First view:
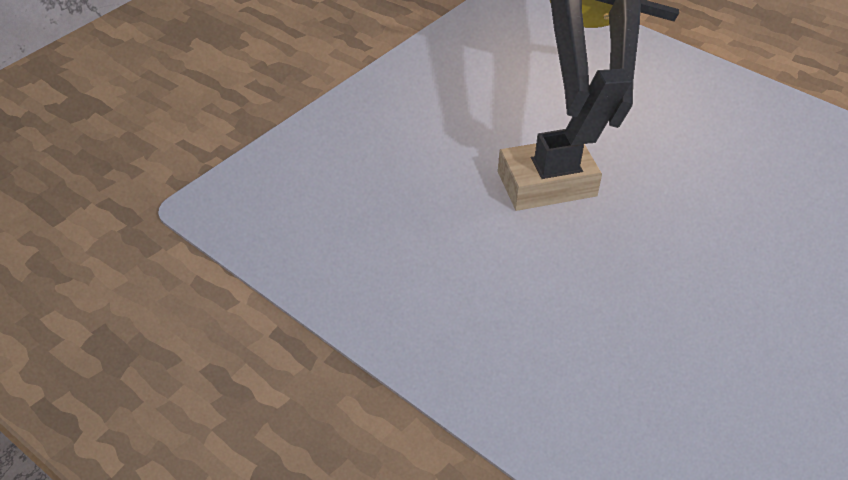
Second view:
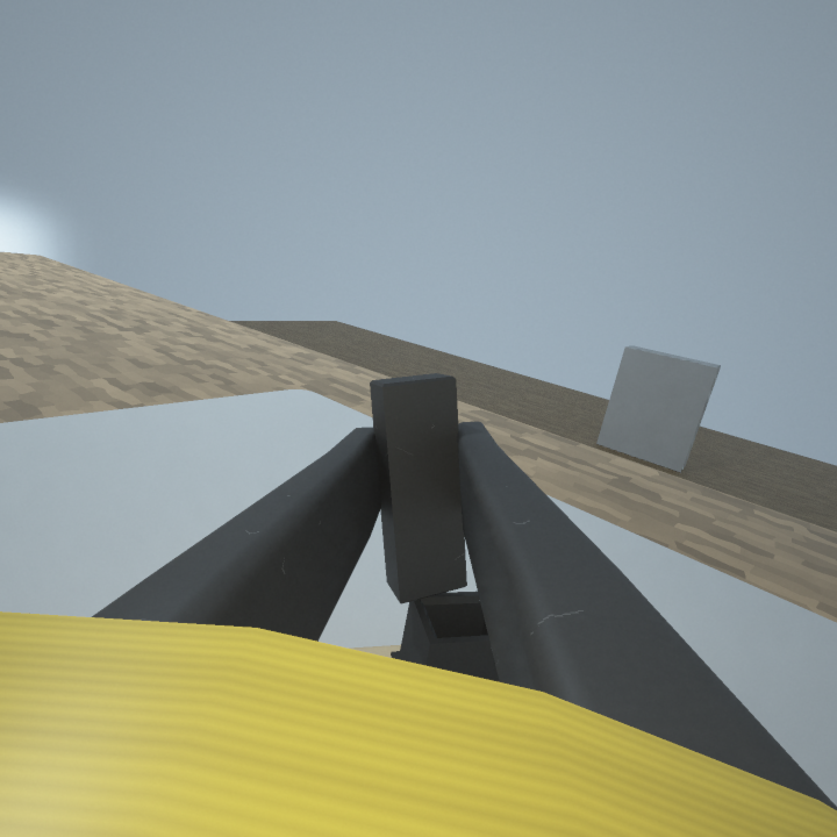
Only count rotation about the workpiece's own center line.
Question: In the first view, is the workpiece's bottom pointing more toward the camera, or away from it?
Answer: away
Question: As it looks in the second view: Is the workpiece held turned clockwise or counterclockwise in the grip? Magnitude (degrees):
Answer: 24.0° counterclockwise
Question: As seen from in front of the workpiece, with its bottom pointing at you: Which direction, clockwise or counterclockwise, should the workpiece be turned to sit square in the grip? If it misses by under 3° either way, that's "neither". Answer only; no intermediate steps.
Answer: counterclockwise
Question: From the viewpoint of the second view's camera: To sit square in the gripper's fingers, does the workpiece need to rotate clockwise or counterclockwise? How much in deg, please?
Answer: 24.0° clockwise
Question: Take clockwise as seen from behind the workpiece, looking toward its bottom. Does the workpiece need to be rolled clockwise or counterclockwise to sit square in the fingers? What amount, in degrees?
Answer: 24.0° clockwise
